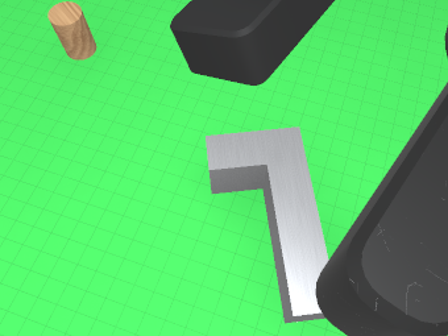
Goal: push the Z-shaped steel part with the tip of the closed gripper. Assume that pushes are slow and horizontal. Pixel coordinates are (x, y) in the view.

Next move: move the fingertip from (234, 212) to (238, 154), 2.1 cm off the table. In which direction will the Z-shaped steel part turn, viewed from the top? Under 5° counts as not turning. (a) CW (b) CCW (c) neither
a

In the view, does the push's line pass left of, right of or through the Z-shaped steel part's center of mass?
Left of it

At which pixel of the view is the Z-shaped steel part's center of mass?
(292, 222)

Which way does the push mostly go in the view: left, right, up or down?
up
